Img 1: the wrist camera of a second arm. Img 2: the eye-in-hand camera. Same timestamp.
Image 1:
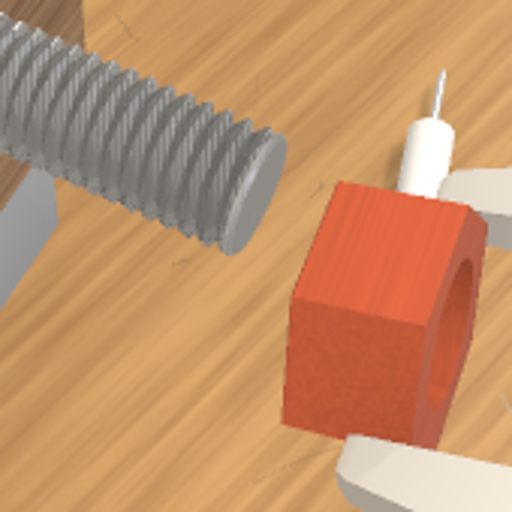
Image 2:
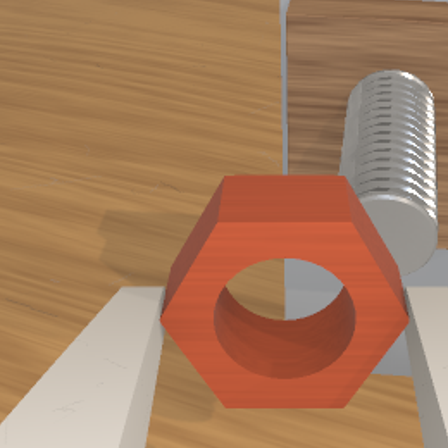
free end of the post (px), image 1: [259, 196]
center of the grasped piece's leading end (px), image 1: [325, 307]
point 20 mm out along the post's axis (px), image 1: [386, 252]
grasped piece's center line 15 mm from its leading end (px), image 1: [435, 332]
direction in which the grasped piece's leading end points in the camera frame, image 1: [-0.91, -0.22, 0.37]
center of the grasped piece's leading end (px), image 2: [284, 265]
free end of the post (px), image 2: [384, 239]
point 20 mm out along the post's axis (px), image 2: [380, 315]
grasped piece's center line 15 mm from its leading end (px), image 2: [284, 313]
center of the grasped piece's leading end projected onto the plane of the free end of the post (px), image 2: [296, 202]
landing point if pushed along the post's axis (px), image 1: [210, 255]

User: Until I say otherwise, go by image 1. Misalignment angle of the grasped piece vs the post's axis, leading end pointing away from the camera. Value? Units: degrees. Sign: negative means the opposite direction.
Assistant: 7

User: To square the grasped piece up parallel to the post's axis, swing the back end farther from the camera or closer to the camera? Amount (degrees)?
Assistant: farther, 7°

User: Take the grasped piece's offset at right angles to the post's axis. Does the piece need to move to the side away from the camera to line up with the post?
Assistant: Yes

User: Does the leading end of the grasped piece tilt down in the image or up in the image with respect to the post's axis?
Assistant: down

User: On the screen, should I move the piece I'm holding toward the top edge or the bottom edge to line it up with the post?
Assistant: top

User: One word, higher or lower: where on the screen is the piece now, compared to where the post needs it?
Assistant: lower

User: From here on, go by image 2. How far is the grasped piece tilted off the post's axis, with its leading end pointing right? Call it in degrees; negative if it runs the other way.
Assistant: -6
